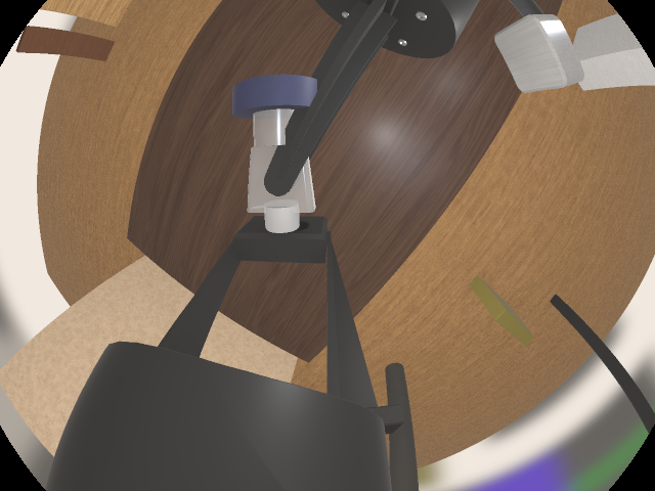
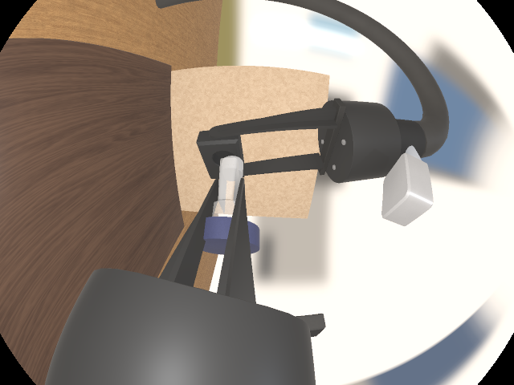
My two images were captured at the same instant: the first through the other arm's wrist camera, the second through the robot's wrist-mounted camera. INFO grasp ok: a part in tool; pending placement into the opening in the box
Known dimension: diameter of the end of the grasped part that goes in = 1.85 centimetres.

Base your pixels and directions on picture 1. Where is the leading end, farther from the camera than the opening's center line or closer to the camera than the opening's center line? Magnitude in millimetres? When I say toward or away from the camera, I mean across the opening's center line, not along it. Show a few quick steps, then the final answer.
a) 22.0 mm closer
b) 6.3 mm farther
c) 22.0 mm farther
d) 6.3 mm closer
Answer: Picture 1: leading end at [282, 227], opening at [290, 225]
Picture 2: leading end at [232, 162], opening at [224, 159]
Let g be the gap along the axis, d the offset away from picture 1's camera, and s the offset to the right in picture 1
s ≈ -4.7 mm
In picture 1 it looks -0.8 mm out along the axis: 0.94 g + 0.33 d + 0.01 s = -0.8
In picture 2 it looks 7.8 mm across the axis (right is positive): -0.88 d - 0.48 s = 7.8
Solving: g = 1.4 mm, d = -6.3 mm
So: d

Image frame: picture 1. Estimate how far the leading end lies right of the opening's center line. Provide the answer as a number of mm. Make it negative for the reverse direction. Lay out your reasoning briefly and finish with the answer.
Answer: Leading end at [282, 227], opening at [290, 225]
Gap along the axis ≈ 1.4 mm
Pushed straight in, it lands at [282, 229]
Its miss has a component of 8.4 px left
Scale that way ≈ 1.8 px/mm
Offset = 8.4 / 1.8 = 4.7 mm
So: -4.7

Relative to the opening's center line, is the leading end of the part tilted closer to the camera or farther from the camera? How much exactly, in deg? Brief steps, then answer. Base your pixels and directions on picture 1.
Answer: If it were straight, the part would be seen about 70° from end-on
It's seen about 70° from end-on
Its rear end leans 70 - 70 = 0°
So: 0 deg
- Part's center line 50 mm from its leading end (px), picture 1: [278, 132]
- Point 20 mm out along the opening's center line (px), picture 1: [289, 190]
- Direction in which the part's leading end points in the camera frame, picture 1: [-0.01, 0.91, 0.42]
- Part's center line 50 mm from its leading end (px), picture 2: [227, 216]
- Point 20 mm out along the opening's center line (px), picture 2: [221, 178]
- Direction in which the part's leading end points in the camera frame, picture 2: [0.00, -0.86, 0.52]
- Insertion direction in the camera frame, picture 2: [0.00, -0.86, 0.52]
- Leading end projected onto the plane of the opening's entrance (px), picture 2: [232, 161]
